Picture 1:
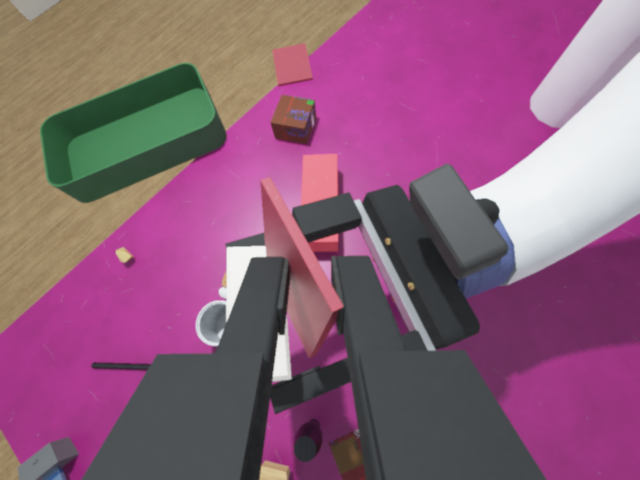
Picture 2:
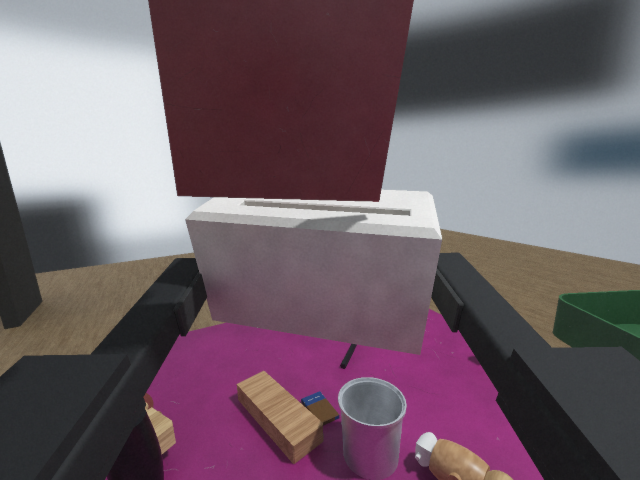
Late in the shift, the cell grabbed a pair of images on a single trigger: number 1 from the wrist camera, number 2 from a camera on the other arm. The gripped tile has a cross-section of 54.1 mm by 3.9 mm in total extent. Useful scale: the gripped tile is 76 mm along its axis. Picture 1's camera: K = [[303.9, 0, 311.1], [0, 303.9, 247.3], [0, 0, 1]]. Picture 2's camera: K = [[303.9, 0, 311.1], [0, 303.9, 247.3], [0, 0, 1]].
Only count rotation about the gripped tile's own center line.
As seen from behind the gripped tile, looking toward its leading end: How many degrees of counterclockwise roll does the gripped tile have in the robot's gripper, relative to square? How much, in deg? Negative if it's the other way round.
26.4
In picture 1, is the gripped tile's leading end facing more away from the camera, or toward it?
Away
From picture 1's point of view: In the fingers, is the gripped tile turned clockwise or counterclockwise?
Counterclockwise
